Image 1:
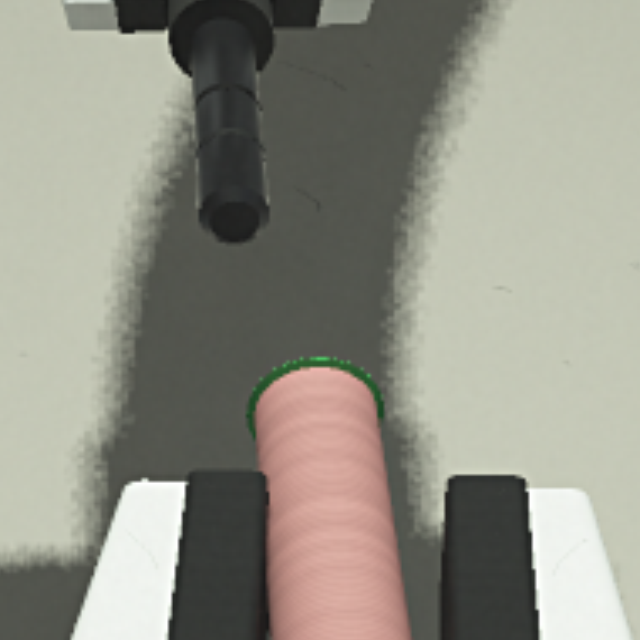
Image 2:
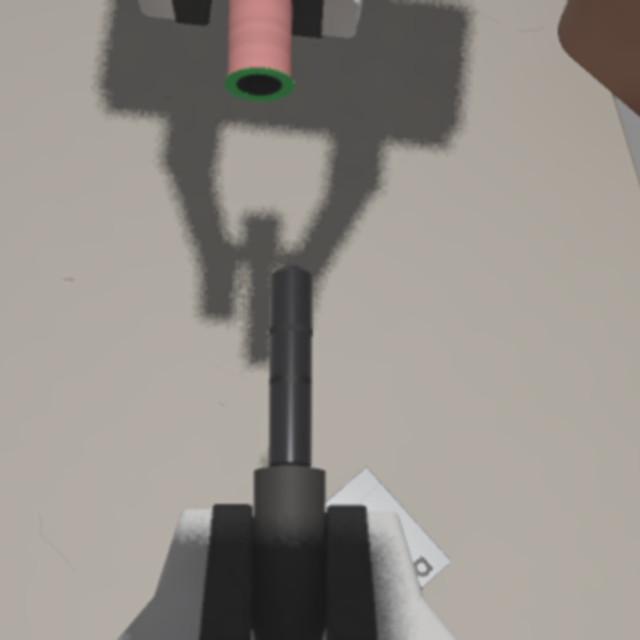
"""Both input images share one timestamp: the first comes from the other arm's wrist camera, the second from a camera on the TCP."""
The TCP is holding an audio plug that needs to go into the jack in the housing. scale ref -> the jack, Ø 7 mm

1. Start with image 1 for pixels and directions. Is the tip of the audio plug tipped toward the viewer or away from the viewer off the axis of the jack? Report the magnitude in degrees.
4 degrees away
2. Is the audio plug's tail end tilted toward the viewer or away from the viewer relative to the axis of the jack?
Toward
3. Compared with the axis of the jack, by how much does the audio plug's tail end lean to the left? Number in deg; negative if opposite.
0
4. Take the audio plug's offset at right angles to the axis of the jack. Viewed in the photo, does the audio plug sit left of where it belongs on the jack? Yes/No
Yes
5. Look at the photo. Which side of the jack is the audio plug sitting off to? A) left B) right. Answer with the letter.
A
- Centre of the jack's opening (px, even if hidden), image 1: (315, 413)
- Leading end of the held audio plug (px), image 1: (234, 221)
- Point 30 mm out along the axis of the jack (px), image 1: (291, 204)
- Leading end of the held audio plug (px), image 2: (291, 270)
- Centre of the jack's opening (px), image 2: (259, 84)
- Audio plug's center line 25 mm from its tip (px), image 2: (290, 437)
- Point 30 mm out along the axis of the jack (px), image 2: (256, 283)
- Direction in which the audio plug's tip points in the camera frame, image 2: [0.01, -0.99, 0.11]
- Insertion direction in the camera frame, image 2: [0.01, -1.00, 0.05]
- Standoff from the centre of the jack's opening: 2.8 cm
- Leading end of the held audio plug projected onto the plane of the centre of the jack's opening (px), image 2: (293, 86)
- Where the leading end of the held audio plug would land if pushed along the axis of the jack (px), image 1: (248, 418)
